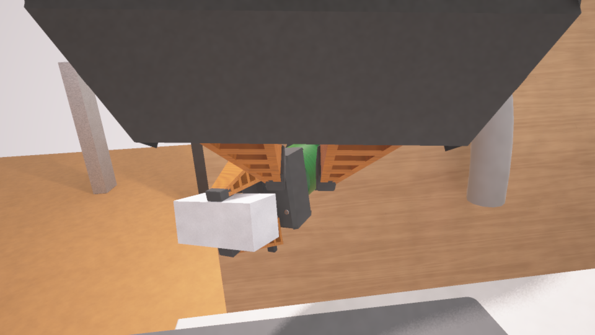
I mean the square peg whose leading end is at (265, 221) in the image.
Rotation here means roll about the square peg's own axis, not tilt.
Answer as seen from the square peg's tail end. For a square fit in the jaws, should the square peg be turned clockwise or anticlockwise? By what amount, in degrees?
Clockwise, 11°
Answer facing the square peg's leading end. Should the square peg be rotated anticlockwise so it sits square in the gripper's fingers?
Yes
